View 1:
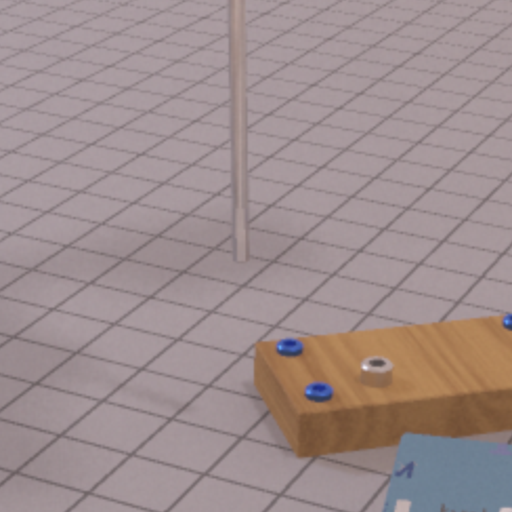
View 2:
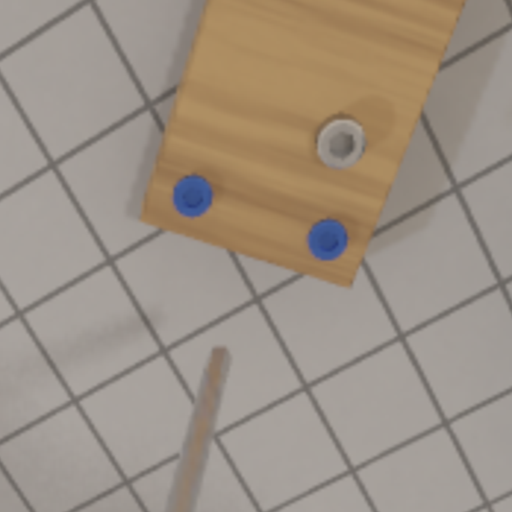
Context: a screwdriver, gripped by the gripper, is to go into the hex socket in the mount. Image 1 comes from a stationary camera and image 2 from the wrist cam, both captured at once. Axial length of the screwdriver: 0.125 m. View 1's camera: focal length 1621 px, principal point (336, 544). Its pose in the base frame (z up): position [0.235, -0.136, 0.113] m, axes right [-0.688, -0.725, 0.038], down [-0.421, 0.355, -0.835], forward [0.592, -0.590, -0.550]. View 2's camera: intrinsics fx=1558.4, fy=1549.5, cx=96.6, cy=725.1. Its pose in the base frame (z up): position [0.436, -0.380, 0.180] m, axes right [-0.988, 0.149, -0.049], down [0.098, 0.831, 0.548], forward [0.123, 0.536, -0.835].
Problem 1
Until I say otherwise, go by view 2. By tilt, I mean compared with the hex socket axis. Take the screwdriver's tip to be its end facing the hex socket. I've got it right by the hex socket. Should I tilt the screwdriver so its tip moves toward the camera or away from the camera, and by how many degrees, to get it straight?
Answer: Tip toward the camera, 3°
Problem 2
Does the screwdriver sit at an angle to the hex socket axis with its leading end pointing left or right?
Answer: Right
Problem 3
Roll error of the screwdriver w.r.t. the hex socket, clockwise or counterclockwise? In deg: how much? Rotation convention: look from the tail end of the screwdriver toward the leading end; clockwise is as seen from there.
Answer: Unclear from this view: probably between 10 degrees counterclockwise and 39 degrees counterclockwise. I'd look again from closer, or from another side.
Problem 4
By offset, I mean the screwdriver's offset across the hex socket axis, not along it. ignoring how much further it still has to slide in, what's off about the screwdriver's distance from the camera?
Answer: it's too far
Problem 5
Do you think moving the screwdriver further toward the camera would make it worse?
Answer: No
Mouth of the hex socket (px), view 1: (377, 362)
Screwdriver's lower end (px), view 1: (241, 261)
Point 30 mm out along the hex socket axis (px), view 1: (386, 209)
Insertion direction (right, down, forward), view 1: [-0.04, 0.83, 0.55]
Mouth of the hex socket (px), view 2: (341, 145)
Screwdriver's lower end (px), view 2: (219, 356)
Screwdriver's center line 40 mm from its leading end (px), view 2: (188, 479)
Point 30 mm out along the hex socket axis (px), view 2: (364, 209)
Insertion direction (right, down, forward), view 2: [0.05, -0.55, 0.84]
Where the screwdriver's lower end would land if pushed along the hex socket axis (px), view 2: (217, 306)
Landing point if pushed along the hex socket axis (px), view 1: (240, 358)
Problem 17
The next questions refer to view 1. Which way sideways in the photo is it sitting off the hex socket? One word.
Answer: left
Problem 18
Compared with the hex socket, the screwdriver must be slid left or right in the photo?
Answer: Right
